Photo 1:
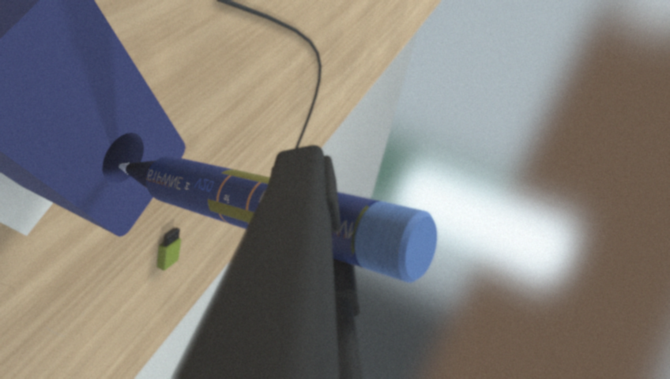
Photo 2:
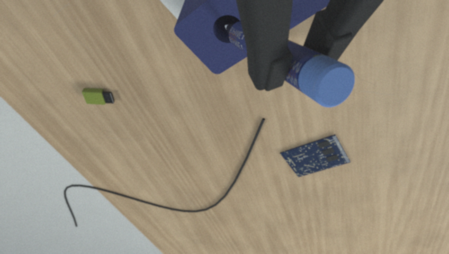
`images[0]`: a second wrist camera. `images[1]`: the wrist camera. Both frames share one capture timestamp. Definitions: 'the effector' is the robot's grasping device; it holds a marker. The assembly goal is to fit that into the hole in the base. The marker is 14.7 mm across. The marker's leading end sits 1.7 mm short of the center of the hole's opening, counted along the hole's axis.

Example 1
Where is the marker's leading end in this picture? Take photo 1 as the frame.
(121, 166)
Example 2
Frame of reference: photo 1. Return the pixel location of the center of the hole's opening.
(124, 158)
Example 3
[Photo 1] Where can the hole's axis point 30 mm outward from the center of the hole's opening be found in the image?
(193, 191)
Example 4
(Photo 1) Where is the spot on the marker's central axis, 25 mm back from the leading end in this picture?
(159, 176)
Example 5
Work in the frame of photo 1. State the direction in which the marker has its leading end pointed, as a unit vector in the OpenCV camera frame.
[-0.78, -0.17, 0.61]
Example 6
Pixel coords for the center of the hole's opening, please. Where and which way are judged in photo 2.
(228, 29)
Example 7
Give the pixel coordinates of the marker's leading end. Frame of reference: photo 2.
(226, 26)
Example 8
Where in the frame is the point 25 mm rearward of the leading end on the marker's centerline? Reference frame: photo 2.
(238, 33)
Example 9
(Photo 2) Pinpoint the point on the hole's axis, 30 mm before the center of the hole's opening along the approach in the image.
(224, 54)
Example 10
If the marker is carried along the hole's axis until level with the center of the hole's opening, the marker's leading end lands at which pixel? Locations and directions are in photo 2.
(226, 24)
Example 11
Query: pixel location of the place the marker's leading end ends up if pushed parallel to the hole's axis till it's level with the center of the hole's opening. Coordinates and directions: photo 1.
(117, 164)
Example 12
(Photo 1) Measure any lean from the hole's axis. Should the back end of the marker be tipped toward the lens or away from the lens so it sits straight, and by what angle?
Away from the lens, 27.0°
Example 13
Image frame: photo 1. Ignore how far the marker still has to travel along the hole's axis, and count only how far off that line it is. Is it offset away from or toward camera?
Toward
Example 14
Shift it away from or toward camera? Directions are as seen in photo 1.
Away
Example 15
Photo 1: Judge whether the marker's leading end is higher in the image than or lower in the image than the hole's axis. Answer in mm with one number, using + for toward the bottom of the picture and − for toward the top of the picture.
+3
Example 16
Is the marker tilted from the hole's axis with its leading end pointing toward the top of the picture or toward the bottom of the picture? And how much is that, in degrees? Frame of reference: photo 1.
5.5° down
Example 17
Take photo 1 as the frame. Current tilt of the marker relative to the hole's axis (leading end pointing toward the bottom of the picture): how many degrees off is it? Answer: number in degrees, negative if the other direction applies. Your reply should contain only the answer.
+5.5
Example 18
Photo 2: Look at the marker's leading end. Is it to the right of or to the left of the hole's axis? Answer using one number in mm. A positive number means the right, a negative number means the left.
-2
